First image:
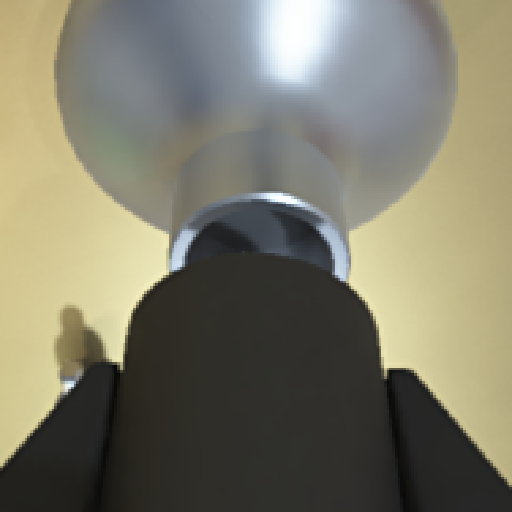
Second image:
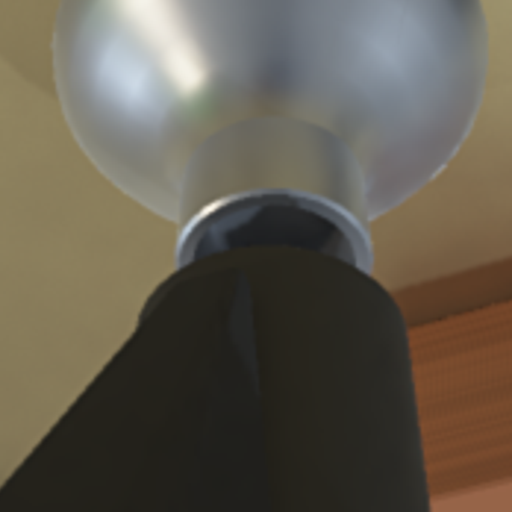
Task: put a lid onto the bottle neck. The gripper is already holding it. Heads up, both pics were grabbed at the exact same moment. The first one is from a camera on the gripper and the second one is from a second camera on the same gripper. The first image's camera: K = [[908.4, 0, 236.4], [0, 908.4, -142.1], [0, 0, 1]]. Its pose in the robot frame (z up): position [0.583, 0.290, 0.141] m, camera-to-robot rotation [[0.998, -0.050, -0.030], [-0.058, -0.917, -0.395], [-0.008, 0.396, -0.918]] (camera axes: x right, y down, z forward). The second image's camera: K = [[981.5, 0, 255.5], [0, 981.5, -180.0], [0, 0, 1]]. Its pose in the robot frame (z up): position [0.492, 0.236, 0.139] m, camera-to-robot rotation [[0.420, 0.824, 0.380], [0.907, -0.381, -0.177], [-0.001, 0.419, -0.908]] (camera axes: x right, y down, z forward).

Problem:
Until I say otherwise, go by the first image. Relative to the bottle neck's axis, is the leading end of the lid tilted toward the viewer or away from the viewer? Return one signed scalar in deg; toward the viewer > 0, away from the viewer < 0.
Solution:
1.0

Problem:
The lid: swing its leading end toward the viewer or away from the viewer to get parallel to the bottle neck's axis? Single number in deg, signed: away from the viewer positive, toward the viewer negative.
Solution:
1.0
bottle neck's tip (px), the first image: [259, 267]
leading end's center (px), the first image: [252, 342]
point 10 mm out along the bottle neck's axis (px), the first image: [260, 336]
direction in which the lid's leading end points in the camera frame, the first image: [0.02, -0.41, 0.91]
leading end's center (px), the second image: [271, 342]
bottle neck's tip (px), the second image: [274, 265]
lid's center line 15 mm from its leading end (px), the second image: [269, 487]
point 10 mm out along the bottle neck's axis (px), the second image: [275, 342]
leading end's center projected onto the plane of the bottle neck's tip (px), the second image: [270, 260]
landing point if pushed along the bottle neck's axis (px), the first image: [251, 268]

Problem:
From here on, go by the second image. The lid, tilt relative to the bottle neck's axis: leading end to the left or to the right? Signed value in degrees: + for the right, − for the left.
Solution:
1.3
